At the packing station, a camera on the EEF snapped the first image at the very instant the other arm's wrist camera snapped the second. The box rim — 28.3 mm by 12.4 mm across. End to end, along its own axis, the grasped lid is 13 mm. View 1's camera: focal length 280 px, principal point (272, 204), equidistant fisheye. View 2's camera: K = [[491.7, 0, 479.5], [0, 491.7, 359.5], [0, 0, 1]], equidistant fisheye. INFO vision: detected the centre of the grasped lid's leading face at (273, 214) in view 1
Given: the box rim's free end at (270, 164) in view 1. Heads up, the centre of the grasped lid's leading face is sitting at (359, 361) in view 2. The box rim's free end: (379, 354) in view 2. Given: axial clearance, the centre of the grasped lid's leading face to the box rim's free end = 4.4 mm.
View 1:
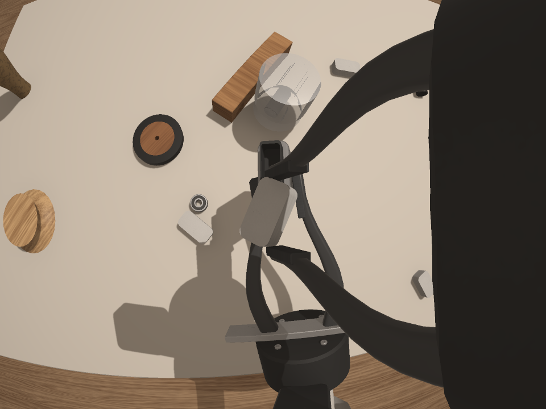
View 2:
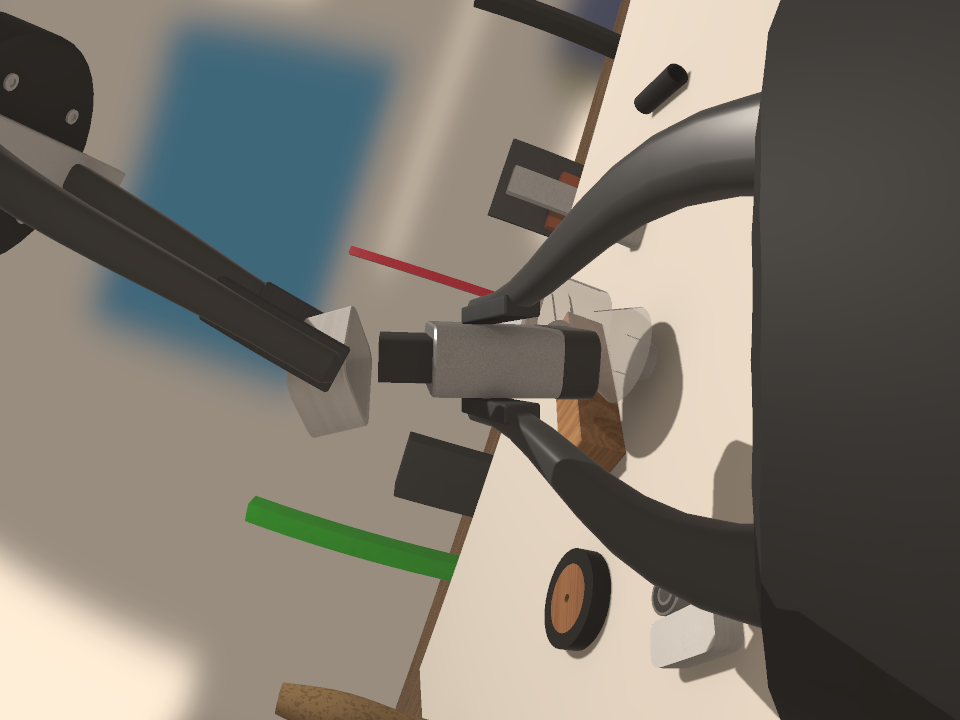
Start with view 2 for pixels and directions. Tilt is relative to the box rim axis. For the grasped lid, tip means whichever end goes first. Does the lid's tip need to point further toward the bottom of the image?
Yes
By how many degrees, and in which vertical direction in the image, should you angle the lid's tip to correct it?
15° down
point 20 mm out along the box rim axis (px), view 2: (313, 353)
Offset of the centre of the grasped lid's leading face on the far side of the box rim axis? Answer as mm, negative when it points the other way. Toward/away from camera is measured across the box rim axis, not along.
-28.0
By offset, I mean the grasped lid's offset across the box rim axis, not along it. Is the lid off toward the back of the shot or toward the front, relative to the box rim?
Toward the front
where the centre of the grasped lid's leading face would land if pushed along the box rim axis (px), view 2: (377, 361)
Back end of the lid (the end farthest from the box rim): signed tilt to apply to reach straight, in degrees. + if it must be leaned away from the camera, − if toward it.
-10°
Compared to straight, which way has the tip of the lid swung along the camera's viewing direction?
Toward the camera
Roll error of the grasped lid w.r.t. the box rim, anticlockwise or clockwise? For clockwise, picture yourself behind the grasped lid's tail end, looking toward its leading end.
clockwise
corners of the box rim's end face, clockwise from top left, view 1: (259, 141), (281, 140), (282, 189), (260, 190)
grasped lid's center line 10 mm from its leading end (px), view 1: (266, 212)
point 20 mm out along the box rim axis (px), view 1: (265, 158)
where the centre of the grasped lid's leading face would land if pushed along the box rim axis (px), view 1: (274, 214)
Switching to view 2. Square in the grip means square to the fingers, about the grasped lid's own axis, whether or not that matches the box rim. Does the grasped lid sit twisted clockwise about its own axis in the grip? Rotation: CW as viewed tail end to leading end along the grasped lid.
yes
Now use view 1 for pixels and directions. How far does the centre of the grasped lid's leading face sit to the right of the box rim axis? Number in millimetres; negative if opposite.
2.2
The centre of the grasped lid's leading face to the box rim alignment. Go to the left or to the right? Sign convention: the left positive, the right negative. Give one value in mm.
2.2
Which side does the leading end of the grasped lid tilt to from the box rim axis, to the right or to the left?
right
